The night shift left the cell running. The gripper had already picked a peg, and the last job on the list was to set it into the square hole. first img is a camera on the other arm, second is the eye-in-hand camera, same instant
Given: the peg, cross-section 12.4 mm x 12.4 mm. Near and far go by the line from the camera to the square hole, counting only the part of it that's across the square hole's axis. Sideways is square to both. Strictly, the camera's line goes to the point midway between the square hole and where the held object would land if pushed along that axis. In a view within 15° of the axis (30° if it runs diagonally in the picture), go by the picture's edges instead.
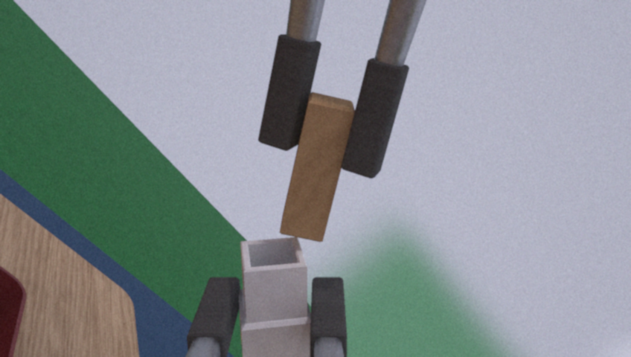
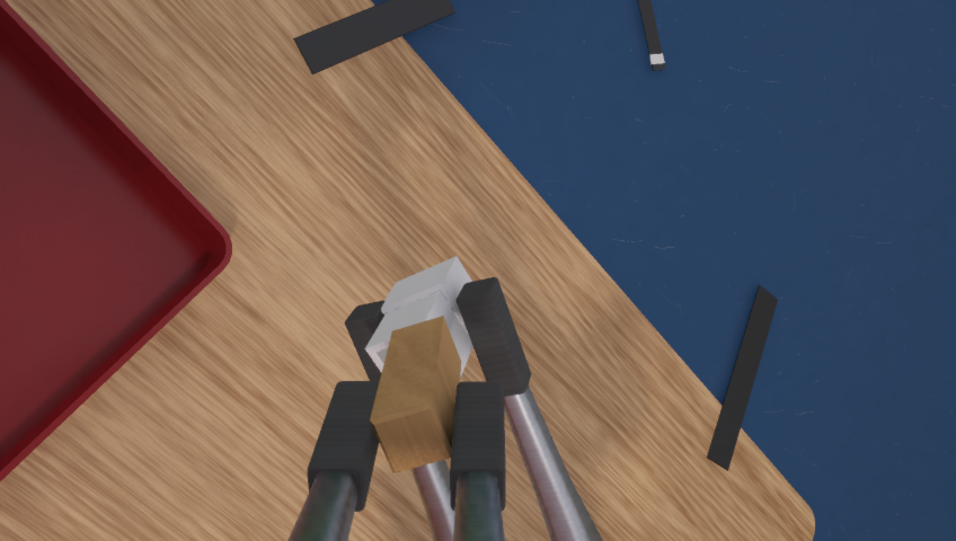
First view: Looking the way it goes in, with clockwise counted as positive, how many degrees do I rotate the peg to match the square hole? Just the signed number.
-11

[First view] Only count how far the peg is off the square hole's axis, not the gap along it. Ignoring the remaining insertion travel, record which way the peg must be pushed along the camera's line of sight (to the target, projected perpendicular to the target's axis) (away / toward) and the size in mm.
Toward, 6 mm

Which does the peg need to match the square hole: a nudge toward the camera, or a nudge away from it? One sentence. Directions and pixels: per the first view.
It needs a nudge toward the camera.

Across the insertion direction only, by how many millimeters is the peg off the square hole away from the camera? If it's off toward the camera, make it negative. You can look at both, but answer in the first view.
+6 mm

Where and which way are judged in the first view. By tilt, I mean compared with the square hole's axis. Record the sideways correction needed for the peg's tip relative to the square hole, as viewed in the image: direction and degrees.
Right, 13°

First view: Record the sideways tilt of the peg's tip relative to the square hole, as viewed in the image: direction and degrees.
Left, 13°

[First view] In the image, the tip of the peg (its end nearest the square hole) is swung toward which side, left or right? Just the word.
left

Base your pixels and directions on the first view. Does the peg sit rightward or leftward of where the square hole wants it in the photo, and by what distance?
Rightward, 8 mm

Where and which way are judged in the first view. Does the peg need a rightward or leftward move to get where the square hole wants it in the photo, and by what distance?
Leftward, 8 mm

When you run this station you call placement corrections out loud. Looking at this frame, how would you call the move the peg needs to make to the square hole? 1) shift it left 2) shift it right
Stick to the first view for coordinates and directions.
1

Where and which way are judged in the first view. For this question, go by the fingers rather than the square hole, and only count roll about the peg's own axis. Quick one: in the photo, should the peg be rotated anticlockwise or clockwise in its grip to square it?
It should be rotated clockwise in its grip.

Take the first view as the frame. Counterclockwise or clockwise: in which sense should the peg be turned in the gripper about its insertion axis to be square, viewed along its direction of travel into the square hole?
Clockwise
